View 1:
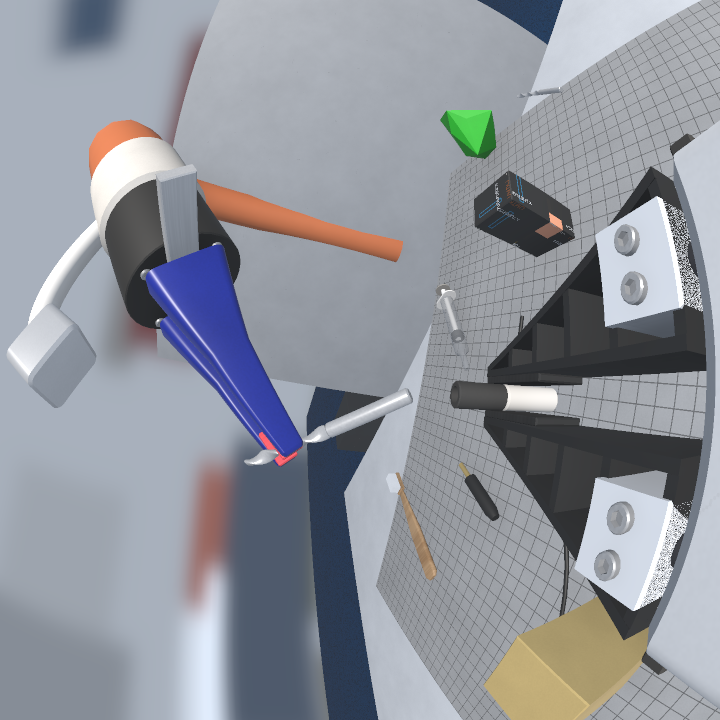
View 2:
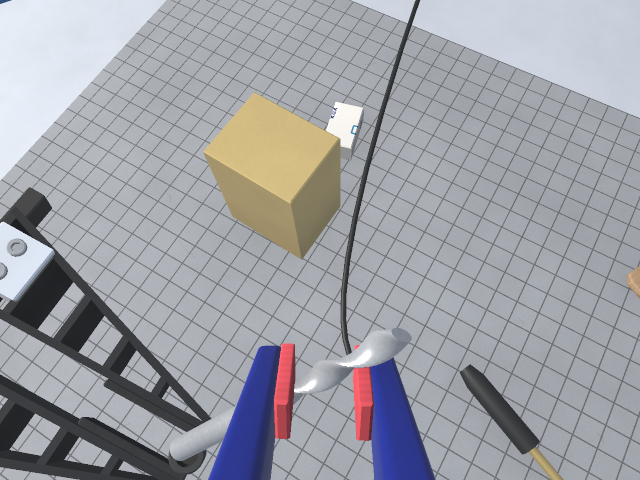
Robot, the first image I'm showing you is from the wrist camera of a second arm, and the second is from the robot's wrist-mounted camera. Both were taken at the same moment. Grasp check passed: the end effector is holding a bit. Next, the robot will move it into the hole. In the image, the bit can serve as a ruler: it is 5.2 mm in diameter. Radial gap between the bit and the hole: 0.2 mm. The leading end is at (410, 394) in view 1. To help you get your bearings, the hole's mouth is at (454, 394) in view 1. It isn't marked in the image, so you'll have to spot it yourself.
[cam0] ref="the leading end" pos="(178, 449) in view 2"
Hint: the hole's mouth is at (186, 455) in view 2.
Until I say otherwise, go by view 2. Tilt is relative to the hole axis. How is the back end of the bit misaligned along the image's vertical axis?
Tilted up

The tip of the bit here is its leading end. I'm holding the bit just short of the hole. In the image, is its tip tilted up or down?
Down

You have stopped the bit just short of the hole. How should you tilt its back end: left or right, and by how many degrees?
Left, 32°

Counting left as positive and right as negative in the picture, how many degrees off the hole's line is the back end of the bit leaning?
-32°

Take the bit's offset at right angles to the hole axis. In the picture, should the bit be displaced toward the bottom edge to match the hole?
Yes

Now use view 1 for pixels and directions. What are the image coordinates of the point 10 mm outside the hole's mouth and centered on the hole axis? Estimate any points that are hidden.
(426, 392)

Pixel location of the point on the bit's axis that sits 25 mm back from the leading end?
(341, 425)

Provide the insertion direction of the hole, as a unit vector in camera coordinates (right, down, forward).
[0.99, 0.09, 0.09]

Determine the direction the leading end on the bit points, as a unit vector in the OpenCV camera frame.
[0.87, -0.43, -0.24]

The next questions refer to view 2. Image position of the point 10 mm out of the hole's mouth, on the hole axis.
(184, 456)

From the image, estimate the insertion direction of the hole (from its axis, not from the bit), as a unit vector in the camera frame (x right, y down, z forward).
[-0.19, 0.35, 0.92]

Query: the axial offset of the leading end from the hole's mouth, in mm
15.6

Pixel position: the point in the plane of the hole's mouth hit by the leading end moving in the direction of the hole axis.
(182, 448)

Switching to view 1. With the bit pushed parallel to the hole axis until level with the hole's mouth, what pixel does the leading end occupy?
(456, 397)

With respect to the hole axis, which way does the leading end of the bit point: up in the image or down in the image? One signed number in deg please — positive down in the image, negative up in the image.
-28

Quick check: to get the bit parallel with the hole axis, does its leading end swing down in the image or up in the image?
Down

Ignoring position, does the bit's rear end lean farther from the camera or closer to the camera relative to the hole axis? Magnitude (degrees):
24° farther

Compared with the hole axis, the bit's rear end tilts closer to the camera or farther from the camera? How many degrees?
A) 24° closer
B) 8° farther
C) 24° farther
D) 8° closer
C
